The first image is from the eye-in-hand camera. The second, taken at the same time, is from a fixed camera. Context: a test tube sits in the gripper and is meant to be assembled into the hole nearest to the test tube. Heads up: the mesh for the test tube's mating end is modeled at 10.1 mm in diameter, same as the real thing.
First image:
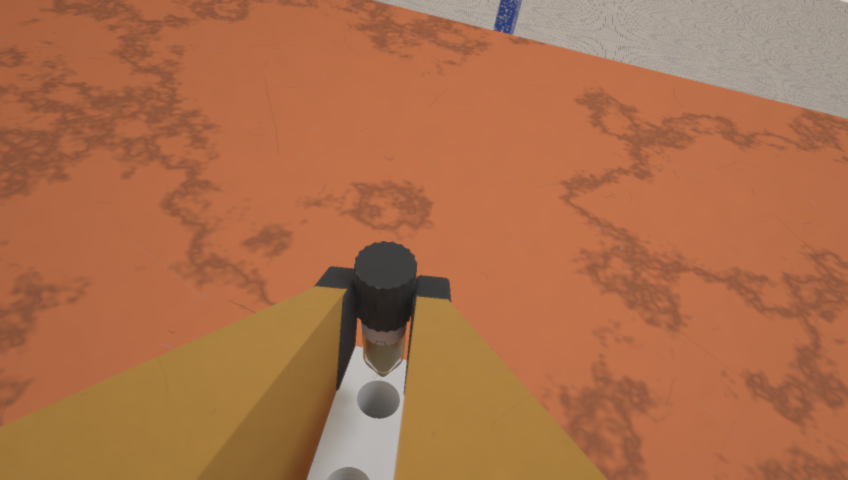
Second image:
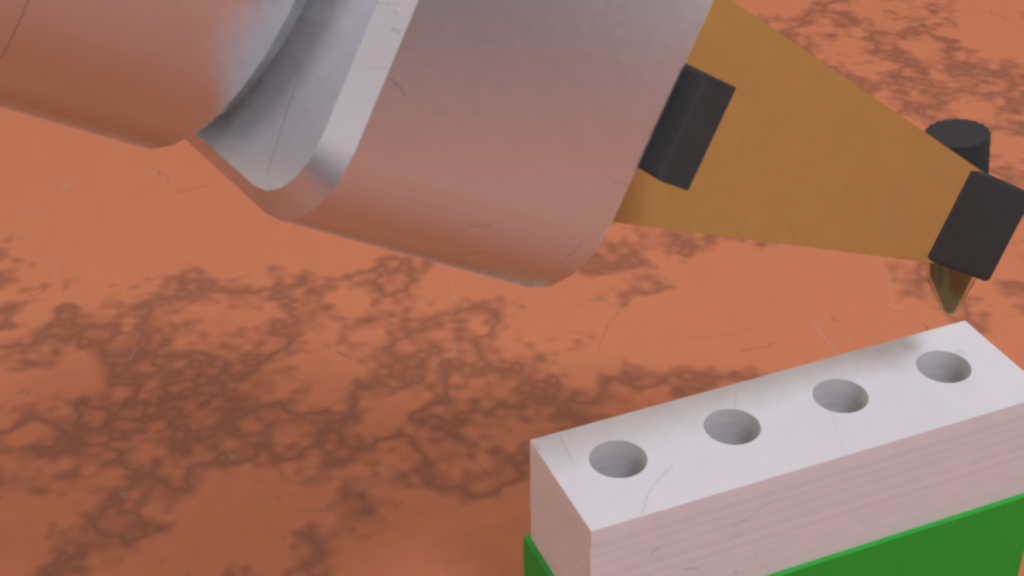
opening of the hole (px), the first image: (378, 399)
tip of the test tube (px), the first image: (382, 372)
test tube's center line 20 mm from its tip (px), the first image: (384, 327)
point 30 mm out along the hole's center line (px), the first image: (390, 331)
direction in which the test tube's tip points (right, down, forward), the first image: [-0.07, 0.68, 0.73]
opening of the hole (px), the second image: (943, 366)
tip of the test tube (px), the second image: (949, 313)
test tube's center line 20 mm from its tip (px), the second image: (953, 231)
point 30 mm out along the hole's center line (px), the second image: (964, 248)
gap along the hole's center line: 14.2 mm
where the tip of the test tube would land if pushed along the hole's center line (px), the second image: (940, 367)
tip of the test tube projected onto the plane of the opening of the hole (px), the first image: (377, 401)
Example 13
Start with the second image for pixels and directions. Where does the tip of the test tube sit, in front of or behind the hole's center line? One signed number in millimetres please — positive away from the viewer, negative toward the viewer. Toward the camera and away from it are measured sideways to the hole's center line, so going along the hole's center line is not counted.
-0.6
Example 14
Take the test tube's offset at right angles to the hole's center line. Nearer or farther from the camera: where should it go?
farther
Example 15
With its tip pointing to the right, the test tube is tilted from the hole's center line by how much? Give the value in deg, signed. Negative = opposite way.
+6
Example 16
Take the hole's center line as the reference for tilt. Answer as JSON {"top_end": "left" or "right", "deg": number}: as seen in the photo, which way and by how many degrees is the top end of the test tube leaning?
{"top_end": "left", "deg": 6}
